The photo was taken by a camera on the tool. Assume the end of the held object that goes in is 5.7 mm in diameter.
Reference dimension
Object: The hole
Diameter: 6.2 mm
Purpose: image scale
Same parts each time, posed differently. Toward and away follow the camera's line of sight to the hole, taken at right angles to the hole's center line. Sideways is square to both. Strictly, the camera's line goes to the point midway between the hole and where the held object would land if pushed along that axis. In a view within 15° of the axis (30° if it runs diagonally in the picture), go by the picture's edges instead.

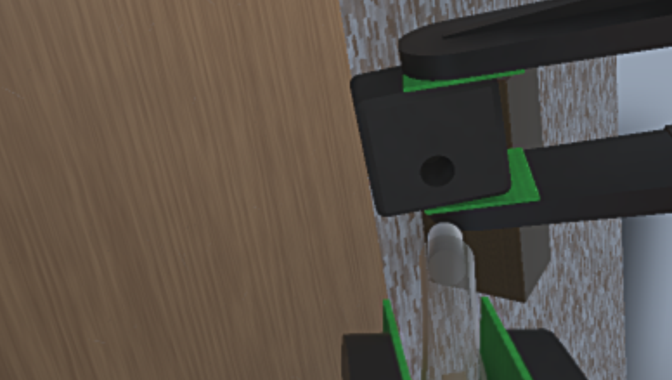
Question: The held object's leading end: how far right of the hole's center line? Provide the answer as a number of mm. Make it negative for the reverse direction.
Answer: -3
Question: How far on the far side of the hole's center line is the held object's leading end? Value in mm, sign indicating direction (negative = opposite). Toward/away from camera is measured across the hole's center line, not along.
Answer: 7
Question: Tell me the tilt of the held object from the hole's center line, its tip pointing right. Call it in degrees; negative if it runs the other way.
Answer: 6
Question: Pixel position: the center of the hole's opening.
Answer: (437, 171)
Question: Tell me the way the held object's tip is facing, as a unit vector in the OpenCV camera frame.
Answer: [0.19, -0.18, 0.97]

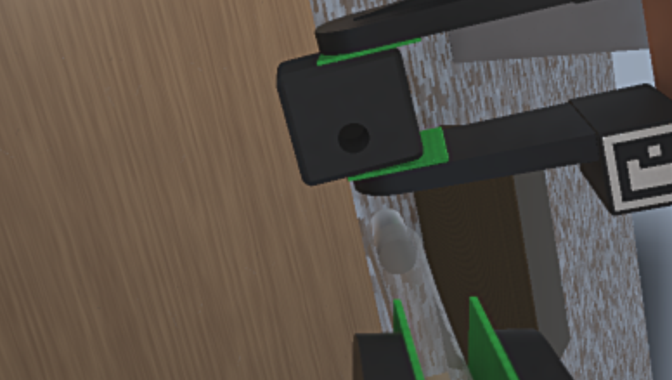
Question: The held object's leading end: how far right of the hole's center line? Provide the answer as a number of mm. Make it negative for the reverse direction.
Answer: 1
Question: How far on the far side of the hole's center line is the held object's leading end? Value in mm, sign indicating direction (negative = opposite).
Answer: 9
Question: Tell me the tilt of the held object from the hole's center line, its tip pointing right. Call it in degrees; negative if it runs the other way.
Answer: 0
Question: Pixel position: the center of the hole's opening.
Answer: (353, 138)
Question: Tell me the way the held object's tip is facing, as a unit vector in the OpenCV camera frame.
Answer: [0.01, -0.24, 0.97]

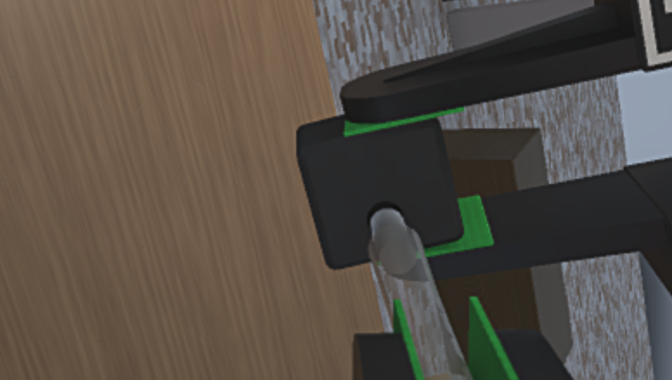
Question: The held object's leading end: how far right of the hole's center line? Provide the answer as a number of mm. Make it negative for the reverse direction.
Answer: 0
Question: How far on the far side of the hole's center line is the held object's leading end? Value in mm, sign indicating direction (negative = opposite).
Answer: 0
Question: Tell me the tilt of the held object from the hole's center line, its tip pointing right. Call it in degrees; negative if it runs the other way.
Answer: 0
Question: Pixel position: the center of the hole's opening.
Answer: (385, 218)
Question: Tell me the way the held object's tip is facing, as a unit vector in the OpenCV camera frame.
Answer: [0.01, -0.24, 0.97]

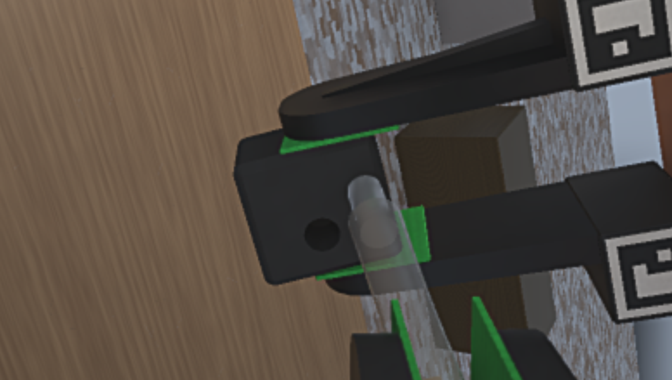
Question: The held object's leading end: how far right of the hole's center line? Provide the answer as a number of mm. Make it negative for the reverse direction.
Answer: 8
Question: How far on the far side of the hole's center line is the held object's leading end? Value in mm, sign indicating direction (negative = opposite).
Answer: -7
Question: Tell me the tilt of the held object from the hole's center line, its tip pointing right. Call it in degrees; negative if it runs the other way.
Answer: -2
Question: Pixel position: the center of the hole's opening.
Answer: (322, 234)
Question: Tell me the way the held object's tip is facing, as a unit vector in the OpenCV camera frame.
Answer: [-0.06, -0.38, 0.92]

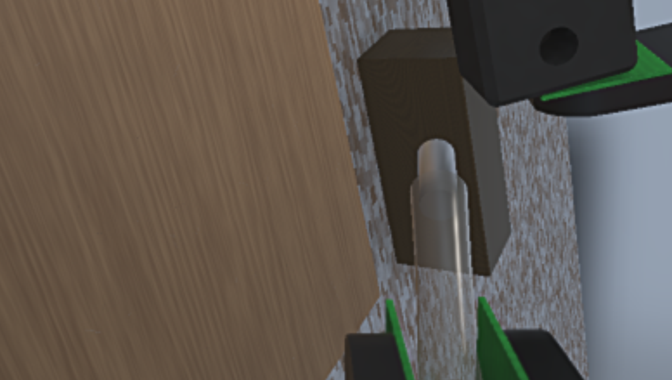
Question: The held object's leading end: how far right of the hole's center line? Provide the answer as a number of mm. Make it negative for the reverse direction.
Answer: -18
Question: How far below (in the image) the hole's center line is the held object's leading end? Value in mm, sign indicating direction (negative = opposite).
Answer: 17
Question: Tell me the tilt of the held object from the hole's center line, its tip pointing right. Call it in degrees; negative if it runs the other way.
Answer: 12
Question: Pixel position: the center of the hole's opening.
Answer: (558, 46)
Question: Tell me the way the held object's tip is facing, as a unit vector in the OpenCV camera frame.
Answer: [0.14, -0.53, 0.83]

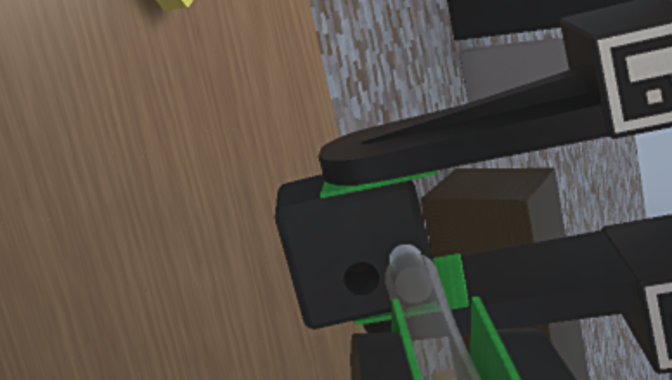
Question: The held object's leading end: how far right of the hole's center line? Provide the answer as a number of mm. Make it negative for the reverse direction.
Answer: 8
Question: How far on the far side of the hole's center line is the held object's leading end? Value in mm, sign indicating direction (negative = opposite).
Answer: -2
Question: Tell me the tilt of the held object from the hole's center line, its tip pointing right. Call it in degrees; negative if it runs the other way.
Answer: 1
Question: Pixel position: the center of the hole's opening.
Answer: (361, 278)
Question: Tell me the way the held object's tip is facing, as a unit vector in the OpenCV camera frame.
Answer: [0.07, -0.08, 0.99]

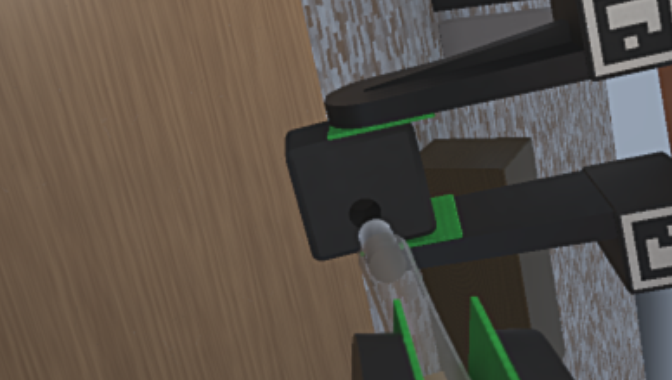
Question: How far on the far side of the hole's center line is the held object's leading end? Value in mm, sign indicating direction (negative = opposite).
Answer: -2
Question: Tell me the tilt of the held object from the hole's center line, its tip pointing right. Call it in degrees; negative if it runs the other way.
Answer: -2
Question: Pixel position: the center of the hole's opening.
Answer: (365, 213)
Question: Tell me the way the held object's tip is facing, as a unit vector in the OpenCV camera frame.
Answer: [-0.02, -0.19, 0.98]

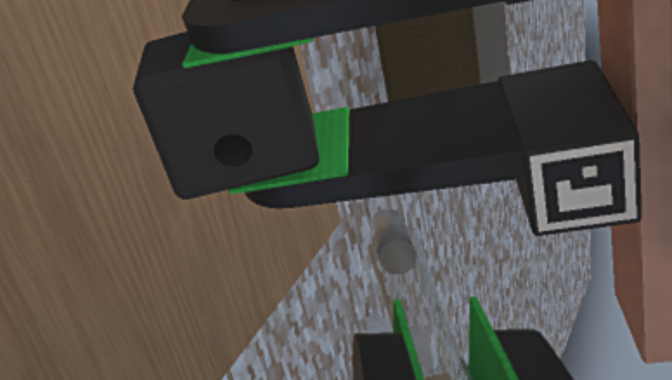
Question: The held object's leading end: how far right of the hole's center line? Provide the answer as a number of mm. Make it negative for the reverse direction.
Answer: 23
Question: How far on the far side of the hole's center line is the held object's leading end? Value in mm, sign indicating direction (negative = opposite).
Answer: 17
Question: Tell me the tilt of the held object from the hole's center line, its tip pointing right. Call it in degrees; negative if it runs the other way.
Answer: 1
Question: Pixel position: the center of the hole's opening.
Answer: (233, 150)
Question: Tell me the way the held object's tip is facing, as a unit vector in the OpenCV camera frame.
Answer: [0.01, -0.24, 0.97]
